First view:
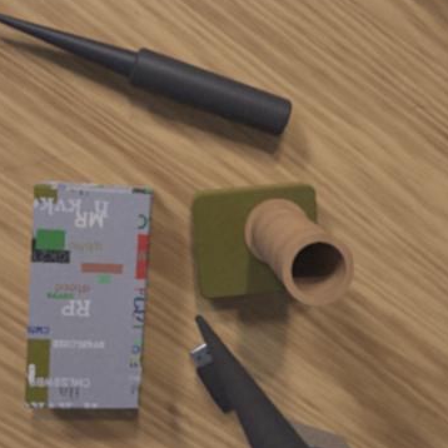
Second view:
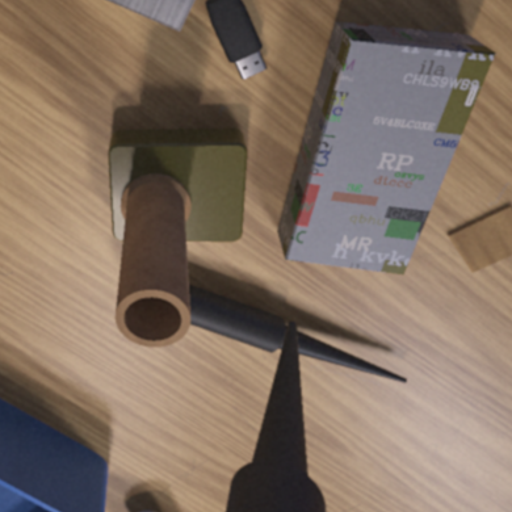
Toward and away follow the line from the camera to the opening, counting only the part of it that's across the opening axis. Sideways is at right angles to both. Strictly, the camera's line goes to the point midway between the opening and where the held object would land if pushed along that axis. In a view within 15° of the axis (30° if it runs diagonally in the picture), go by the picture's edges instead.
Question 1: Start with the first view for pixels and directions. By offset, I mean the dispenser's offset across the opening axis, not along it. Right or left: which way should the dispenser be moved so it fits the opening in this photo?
right

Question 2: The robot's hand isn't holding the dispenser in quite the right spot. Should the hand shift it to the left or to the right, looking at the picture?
It should shift it to the right.

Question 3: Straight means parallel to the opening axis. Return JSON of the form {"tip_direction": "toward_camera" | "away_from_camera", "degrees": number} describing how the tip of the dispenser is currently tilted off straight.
{"tip_direction": "toward_camera", "degrees": 17}

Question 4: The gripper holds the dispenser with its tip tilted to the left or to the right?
The tip is tilted to the left.

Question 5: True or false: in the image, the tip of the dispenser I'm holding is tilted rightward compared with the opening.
False
